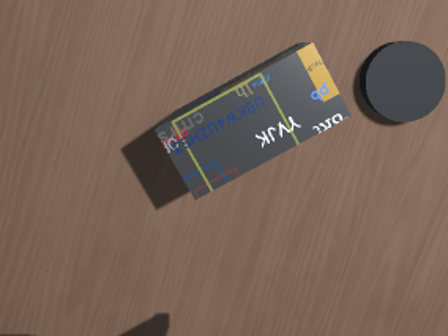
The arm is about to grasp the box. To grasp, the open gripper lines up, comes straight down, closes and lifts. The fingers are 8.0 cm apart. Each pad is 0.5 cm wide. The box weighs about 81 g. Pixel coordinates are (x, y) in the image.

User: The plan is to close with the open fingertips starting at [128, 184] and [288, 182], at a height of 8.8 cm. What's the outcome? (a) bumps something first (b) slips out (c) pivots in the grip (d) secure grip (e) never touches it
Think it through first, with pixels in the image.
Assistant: Way in: clear.
The fingers overlap it by 0.6 cm from their tips.
They meet a corner or a slope.
That's too steep for friction to hold.
Answer: b
